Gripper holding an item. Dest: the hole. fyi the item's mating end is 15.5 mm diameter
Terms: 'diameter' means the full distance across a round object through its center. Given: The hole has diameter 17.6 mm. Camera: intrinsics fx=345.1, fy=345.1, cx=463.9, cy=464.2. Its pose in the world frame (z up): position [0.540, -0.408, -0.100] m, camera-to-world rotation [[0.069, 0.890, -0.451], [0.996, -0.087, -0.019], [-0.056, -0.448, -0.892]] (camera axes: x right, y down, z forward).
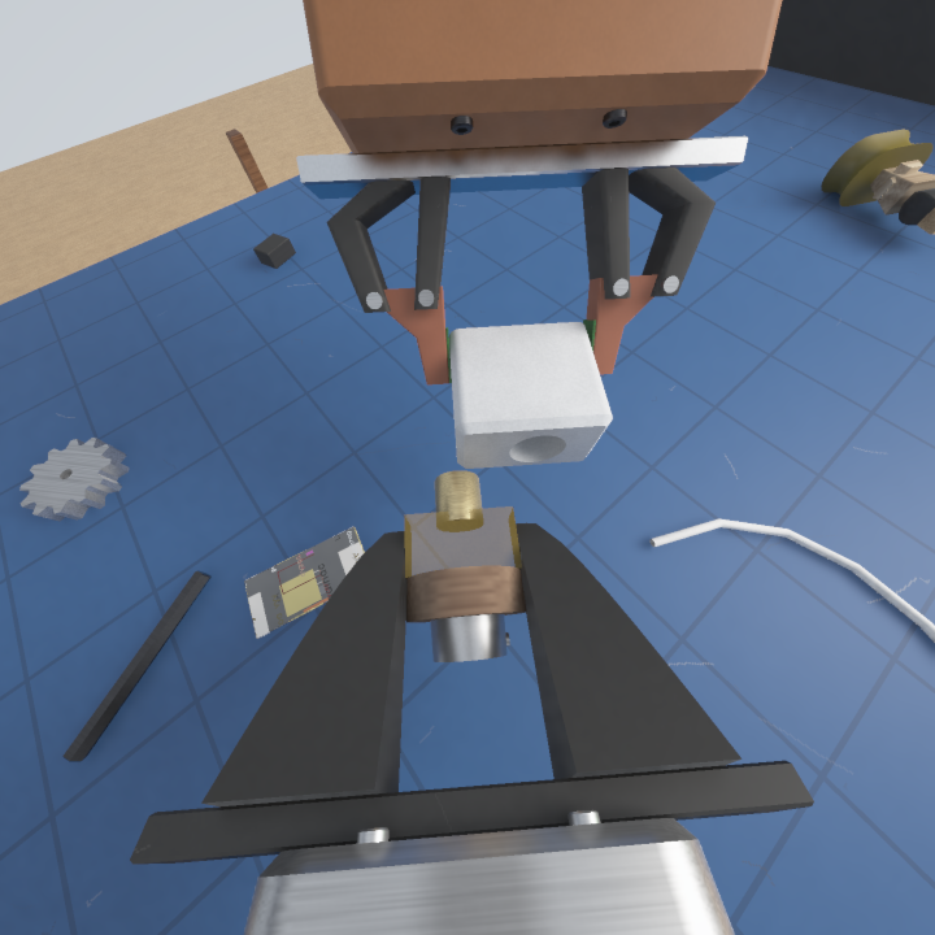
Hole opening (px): (537, 449)
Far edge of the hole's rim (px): (535, 461)
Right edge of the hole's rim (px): (565, 446)
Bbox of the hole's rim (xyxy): [509, 435, 565, 462]
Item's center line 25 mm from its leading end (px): (462, 552)
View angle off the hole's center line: 64°
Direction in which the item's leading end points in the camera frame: [-0.08, -0.90, 0.43]
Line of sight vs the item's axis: 67°
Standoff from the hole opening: 0.002 m
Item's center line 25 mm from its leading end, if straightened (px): (461, 552)
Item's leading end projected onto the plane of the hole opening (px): (456, 473)
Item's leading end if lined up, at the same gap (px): (538, 456)
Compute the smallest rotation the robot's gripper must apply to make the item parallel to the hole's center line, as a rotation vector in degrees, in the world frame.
[0, 0, -1]
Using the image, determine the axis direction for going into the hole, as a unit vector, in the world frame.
[-1.00, 0.00, 0.02]
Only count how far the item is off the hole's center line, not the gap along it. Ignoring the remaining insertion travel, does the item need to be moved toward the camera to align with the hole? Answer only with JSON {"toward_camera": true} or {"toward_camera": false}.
{"toward_camera": true}
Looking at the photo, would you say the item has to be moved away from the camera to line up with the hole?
No
